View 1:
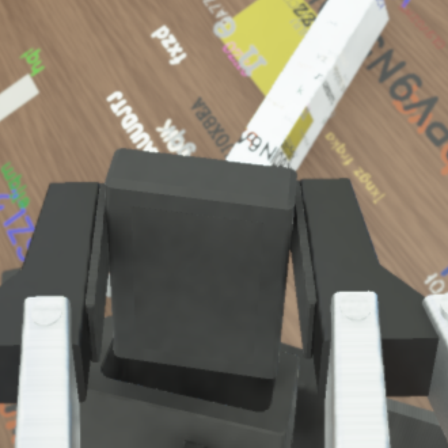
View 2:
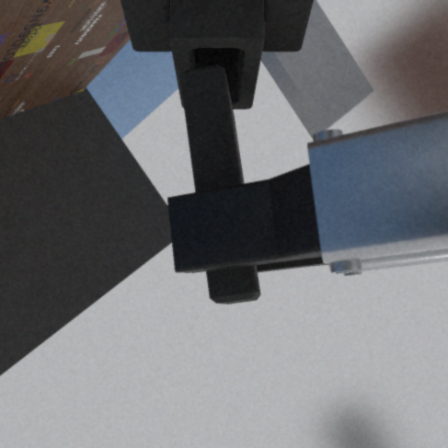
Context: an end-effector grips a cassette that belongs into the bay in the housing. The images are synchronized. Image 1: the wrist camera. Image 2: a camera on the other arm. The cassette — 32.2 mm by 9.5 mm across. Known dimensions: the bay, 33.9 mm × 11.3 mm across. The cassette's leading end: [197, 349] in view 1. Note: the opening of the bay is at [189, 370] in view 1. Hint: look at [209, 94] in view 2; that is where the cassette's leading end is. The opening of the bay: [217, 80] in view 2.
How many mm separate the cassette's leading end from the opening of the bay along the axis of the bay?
3.9 mm
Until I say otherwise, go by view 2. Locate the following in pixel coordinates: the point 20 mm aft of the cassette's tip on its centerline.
[221, 176]
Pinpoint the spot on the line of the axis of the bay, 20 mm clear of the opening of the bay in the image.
[217, 162]
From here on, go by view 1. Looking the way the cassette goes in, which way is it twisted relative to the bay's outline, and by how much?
Counterclockwise, 6°
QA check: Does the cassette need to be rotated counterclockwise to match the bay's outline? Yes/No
No
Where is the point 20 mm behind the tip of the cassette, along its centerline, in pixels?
[199, 283]
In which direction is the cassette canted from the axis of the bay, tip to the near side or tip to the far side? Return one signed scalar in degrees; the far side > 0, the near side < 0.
8
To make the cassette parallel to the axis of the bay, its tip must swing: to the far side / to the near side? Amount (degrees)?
8 degrees to the near side
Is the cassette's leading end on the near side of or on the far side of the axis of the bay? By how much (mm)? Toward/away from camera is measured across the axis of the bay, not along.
1.5 mm to the far side
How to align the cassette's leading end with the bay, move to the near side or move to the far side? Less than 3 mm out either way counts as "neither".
neither
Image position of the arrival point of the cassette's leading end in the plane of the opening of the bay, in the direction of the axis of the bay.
[197, 364]
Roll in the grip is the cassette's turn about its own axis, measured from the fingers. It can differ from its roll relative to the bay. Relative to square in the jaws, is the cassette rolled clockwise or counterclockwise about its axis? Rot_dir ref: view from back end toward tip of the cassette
Clockwise
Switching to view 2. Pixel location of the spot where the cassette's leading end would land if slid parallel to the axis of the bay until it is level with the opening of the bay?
[209, 78]
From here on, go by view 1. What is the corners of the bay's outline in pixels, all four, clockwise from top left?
[117, 331], [278, 365], [268, 413], [98, 374]
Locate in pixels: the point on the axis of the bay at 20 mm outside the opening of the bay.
[191, 293]
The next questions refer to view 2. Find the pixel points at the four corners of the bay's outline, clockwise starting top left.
[189, 48], [244, 48], [238, 104], [196, 104]
